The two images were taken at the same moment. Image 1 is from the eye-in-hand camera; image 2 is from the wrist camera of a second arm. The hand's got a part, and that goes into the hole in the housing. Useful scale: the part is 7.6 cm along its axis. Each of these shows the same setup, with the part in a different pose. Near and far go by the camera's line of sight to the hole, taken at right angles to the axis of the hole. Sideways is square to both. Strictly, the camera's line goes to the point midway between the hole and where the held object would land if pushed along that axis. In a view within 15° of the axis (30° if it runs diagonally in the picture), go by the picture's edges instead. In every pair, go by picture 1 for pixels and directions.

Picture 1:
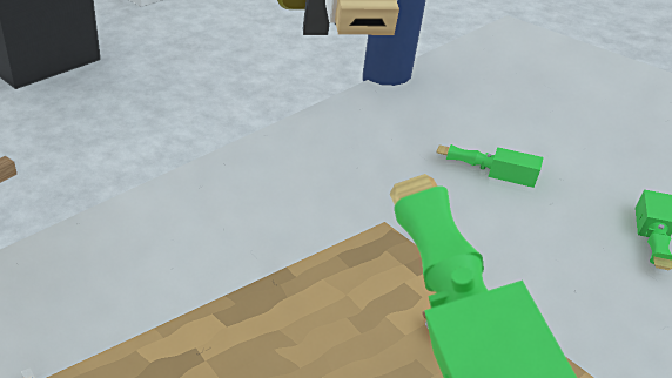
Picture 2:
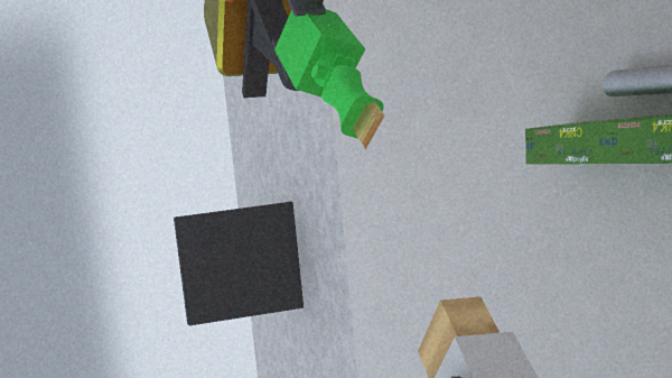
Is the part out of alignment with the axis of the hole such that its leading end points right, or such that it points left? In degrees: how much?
left, 7.1 deg
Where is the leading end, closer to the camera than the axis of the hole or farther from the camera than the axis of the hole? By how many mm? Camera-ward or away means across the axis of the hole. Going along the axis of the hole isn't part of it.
farther, 5.1 mm
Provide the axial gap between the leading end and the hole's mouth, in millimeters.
68.0 mm

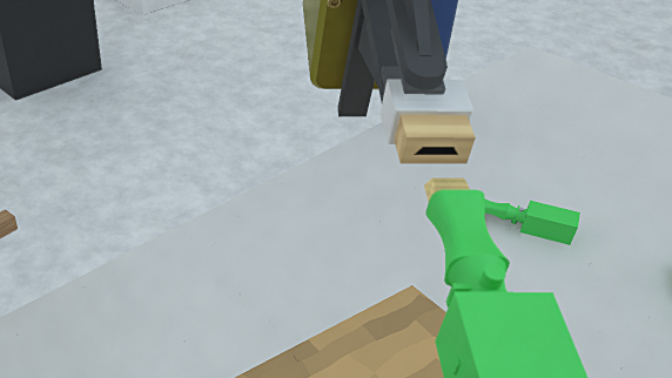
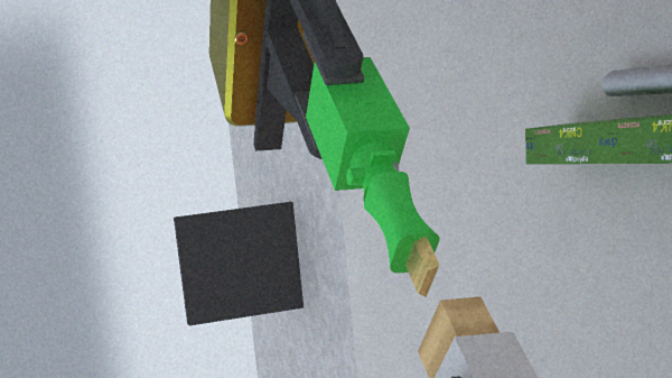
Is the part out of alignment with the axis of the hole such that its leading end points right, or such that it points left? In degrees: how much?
0.0 deg
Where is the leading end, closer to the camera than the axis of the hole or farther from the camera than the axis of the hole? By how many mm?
0.0 mm
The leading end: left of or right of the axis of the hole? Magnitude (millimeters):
0.0 mm
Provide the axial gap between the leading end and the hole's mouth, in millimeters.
11.7 mm

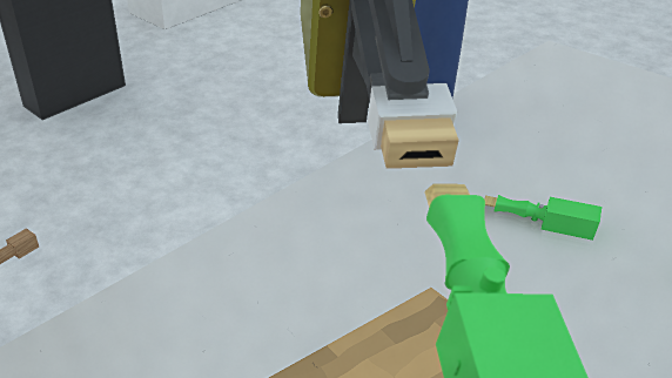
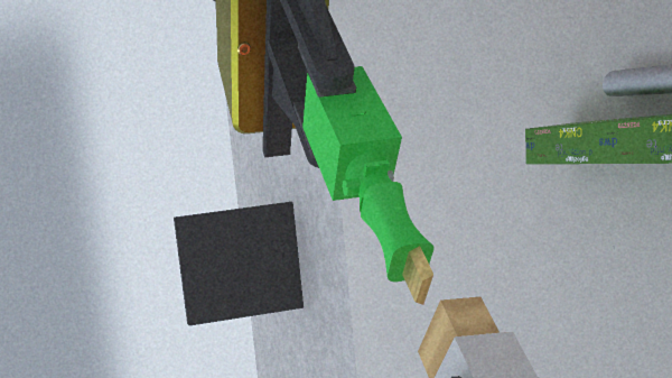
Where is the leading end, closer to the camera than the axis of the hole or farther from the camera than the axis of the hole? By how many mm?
farther, 1.9 mm
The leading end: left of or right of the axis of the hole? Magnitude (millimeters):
right, 3.5 mm
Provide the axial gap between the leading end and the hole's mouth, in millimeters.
12.6 mm

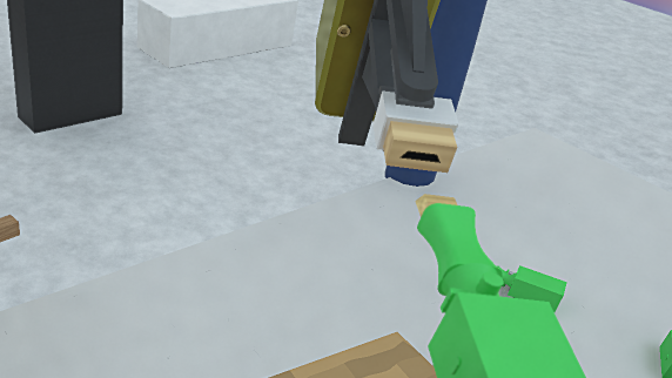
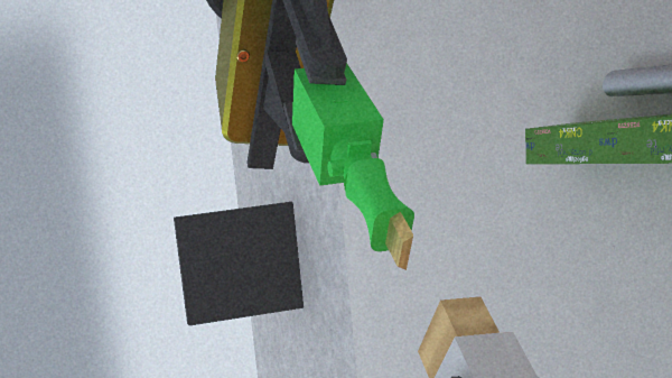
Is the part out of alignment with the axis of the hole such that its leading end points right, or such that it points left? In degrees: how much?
left, 4.9 deg
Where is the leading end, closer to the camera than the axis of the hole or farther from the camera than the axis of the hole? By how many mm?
closer, 1.0 mm
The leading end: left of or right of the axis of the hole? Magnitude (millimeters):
right, 1.6 mm
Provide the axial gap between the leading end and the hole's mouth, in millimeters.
21.3 mm

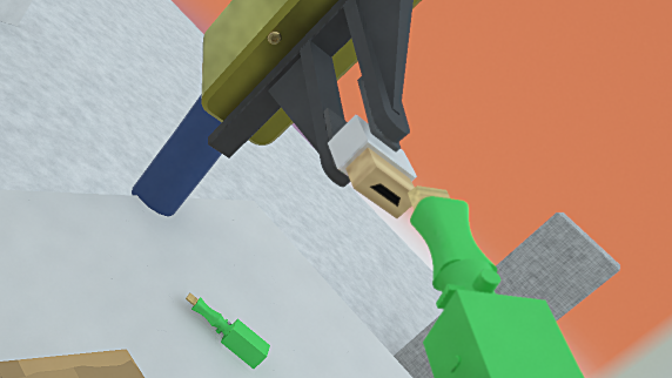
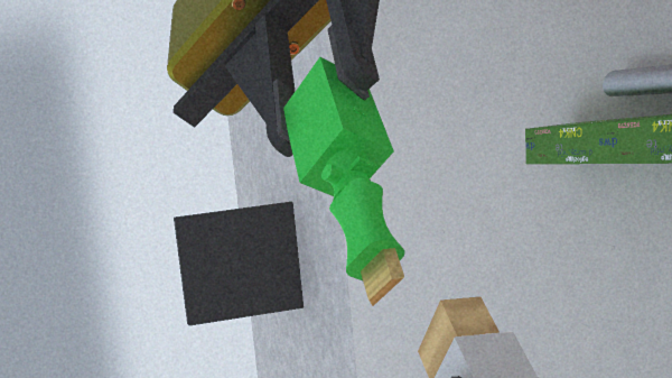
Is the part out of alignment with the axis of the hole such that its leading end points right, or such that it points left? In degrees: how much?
right, 3.9 deg
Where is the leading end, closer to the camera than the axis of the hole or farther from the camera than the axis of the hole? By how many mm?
closer, 3.3 mm
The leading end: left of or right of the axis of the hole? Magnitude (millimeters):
right, 9.5 mm
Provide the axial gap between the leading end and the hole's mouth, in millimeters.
10.6 mm
